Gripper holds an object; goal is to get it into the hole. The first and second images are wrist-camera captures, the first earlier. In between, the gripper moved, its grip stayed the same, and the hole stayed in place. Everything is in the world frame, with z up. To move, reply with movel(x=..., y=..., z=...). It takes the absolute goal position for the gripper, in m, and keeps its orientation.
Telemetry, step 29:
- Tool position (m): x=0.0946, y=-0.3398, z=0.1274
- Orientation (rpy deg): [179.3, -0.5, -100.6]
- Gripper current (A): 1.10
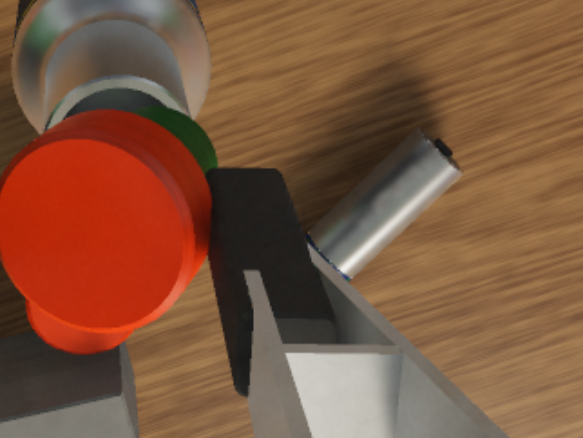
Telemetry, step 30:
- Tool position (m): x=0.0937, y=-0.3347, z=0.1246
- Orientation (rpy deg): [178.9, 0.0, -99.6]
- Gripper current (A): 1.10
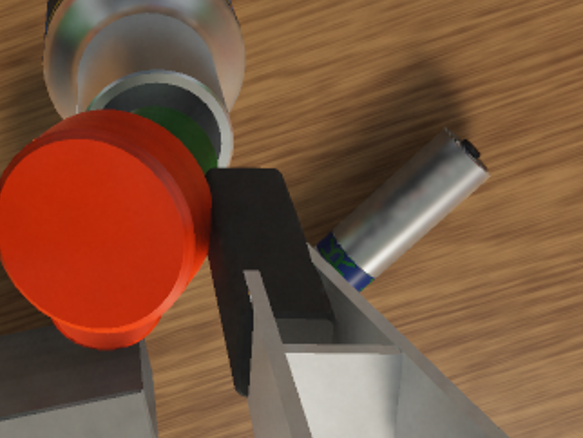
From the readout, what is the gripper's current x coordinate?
0.0937 m

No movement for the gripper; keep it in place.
movel(x=0.0937, y=-0.3347, z=0.1246)
